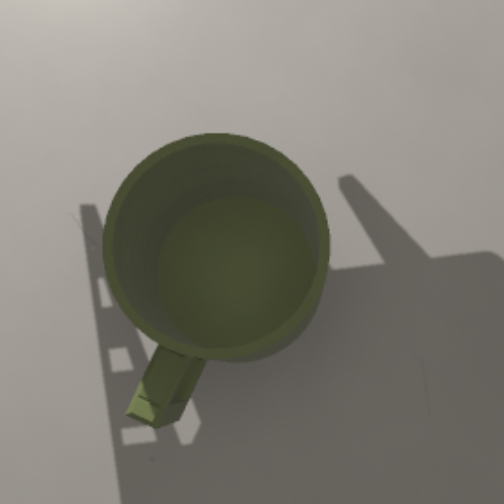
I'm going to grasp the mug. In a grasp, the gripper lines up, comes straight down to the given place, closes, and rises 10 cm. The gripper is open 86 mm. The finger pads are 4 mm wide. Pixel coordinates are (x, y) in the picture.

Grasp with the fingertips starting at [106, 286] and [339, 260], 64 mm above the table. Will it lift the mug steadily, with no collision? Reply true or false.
true
